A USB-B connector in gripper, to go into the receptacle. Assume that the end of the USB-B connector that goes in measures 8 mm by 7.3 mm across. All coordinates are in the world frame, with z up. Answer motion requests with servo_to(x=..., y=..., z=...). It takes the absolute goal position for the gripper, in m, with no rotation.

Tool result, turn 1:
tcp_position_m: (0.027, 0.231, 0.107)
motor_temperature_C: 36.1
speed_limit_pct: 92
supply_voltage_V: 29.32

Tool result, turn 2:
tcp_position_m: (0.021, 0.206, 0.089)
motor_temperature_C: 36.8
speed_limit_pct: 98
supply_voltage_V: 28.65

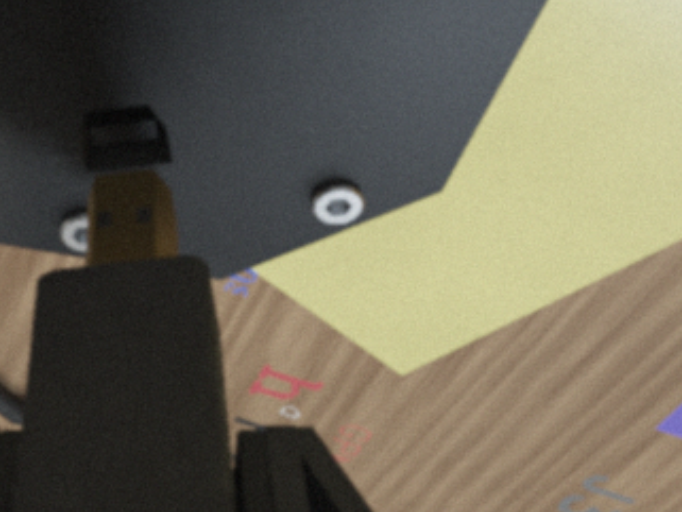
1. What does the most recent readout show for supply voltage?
28.65 V
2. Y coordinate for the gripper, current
0.206 m
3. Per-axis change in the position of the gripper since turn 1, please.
(-0.006, -0.025, -0.018)
